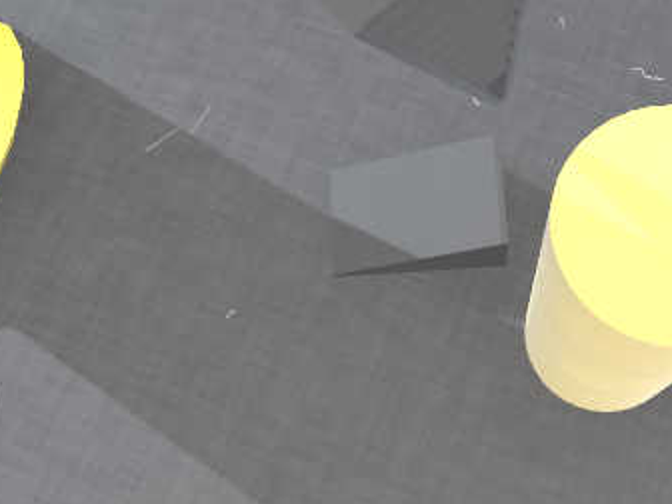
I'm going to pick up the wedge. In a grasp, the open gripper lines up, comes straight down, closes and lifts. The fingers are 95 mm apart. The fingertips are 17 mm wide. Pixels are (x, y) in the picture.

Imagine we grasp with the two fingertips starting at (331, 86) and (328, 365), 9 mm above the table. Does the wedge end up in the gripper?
No.
